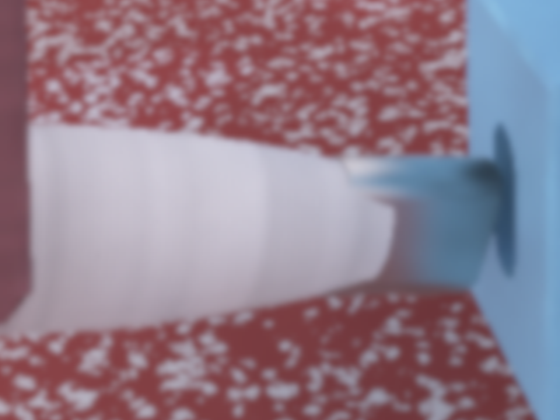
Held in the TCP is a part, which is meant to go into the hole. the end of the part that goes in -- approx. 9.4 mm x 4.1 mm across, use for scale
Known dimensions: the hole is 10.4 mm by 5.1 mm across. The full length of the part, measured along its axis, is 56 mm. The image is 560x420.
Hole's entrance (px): (504, 202)
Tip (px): (476, 225)
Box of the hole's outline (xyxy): [493, 123, 515, 279]
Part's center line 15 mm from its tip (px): (251, 228)
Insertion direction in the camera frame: [0.99, -0.14, -0.09]
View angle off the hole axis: 77 degrees
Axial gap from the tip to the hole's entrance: 2 mm
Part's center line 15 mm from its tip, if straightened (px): (237, 260)
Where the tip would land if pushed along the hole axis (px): (502, 221)
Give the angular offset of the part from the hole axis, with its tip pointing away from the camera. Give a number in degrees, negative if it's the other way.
17
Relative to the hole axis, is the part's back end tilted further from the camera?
No
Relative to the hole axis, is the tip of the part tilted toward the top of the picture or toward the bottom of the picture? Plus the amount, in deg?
7 degrees down
